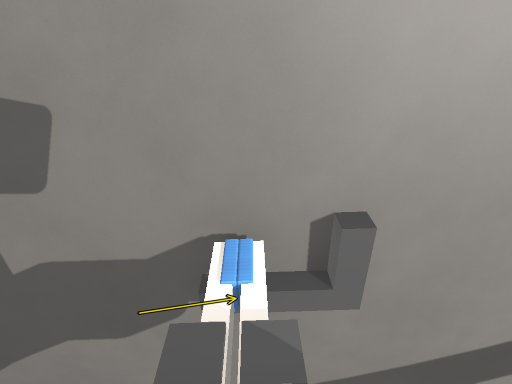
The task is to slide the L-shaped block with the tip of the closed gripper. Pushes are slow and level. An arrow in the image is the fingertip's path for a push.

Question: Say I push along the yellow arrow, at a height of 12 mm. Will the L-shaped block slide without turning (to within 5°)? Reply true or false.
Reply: true
